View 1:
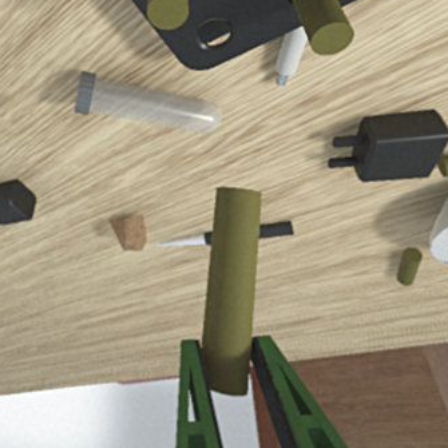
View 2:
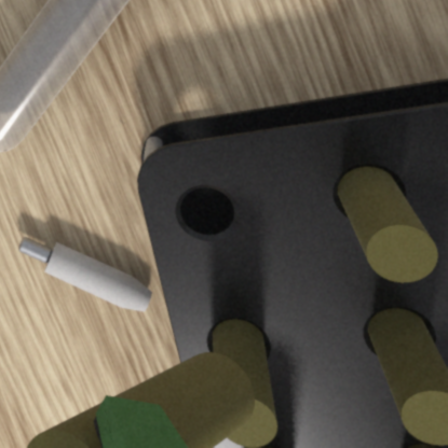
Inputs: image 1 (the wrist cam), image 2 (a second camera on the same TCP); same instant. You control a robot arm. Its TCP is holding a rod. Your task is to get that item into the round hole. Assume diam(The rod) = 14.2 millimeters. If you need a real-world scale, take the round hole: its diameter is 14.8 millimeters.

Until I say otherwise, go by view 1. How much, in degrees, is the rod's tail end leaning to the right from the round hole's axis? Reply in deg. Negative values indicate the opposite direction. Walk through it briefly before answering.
Tip at (238, 190)
50 mm back along its center line: (224, 359)
If it were straight, that would be at (265, 365)
The difference has a component of 42.8 px to the left
At about 3.85 px/mm, that's 42.8 / 3.85 = 11.1 mm
Its tail end leans asin(11.1 / 50) = 13° that way, so its tip points to the right
So: -13
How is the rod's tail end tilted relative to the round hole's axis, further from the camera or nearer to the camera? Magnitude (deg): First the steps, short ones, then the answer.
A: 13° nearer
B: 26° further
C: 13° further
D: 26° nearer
If it were straight, the rod would be seen about 57° from end-on
It's seen about 83° from end-on
Its tail end leans 83 - 57 = 26° further from the camera, so its tip points nearer to the camera
So: B
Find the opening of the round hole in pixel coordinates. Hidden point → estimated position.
(214, 34)
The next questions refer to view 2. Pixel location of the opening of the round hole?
(207, 213)
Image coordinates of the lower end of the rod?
(216, 390)
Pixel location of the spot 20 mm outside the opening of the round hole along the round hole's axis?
(208, 243)
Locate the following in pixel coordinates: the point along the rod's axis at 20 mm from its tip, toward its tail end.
(173, 417)
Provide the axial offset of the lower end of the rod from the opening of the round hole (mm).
84.8 mm
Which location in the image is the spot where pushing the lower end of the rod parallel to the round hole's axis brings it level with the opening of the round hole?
(207, 213)
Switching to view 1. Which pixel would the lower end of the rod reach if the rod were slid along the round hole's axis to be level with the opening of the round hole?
(215, 34)
